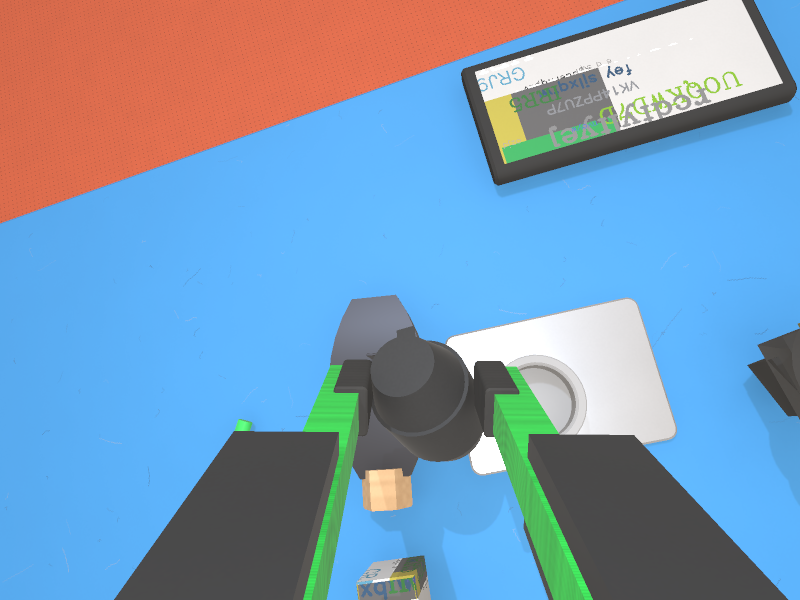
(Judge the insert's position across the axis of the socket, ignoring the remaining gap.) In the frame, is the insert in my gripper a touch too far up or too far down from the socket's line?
down
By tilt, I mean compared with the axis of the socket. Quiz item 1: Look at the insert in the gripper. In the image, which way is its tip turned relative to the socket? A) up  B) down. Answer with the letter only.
B
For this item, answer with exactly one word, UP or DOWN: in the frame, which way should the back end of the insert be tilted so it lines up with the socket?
DOWN
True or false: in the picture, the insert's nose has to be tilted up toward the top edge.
True
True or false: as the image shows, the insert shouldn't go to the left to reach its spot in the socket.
True
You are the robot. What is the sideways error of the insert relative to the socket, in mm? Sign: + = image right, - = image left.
-30.0 mm
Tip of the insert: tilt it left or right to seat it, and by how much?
Left by 12°
